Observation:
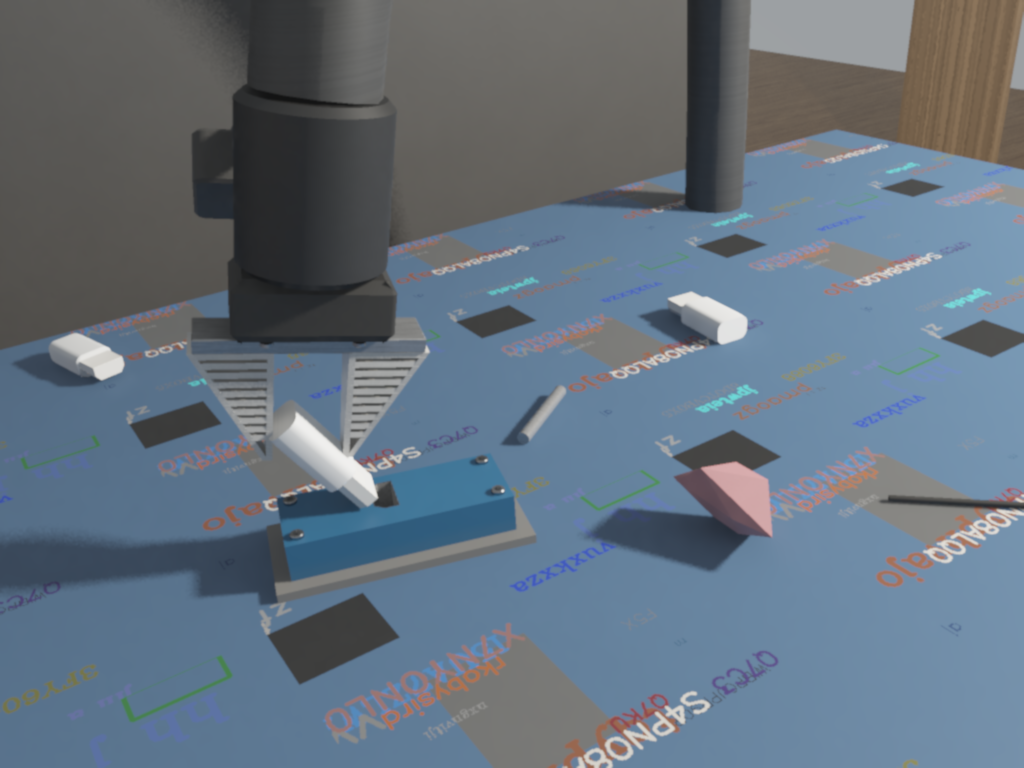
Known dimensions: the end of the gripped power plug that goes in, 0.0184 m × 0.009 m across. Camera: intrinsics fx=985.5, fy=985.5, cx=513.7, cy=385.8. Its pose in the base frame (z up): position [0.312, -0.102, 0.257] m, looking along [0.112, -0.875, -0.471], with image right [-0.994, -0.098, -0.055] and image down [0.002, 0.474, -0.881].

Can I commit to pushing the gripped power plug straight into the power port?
No. Tilt the gripped power plug's top 34° right and 3° away from the camera, pivoting on its leading end. Shift the gripped power plug 6.9 mm right and 0.6 mm away from the camera. Then guide it straight in.

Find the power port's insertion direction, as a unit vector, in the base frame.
[0.00, 0.00, -1.00]

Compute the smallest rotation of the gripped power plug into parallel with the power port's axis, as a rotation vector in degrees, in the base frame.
[13, -32, 0]

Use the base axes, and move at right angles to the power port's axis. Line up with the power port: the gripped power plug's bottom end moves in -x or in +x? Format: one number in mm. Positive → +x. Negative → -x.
-6.4

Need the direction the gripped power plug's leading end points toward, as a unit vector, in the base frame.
[-0.52, -0.21, -0.83]

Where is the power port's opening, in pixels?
(383, 495)

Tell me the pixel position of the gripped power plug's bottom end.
(366, 493)

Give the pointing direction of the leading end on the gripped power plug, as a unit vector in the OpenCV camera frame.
[0.58, 0.63, 0.52]

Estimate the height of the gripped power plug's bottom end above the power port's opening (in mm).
2.6 mm

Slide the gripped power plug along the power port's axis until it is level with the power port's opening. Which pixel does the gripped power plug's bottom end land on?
(367, 498)
